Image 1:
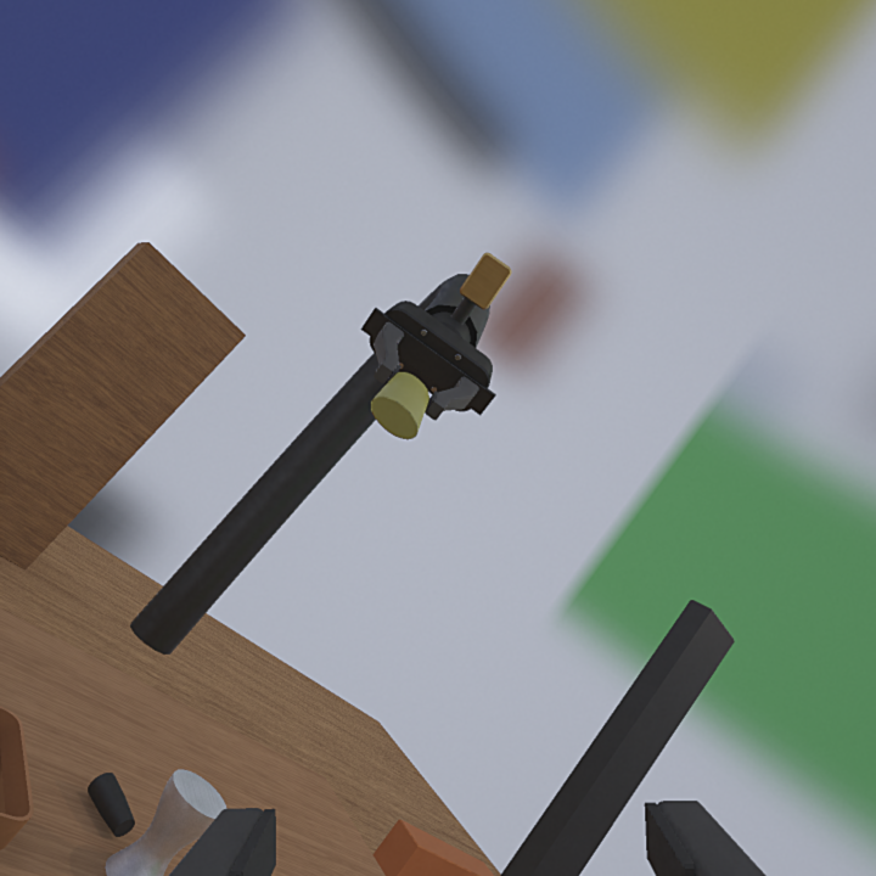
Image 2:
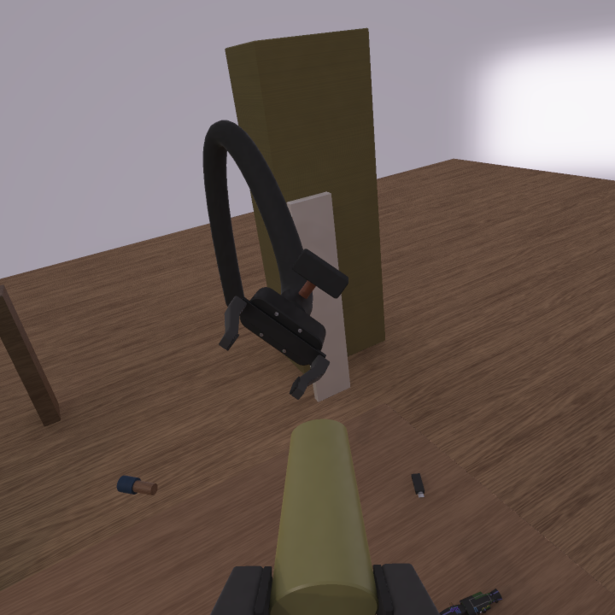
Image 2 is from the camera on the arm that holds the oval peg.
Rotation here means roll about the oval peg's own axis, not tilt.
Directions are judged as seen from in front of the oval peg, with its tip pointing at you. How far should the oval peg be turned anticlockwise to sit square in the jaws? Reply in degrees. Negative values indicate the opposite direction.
6
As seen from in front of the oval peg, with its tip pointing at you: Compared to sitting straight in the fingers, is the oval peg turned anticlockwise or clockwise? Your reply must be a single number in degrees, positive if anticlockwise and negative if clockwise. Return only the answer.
-6
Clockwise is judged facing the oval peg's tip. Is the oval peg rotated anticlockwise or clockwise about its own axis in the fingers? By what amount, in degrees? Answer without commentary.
clockwise, 6°
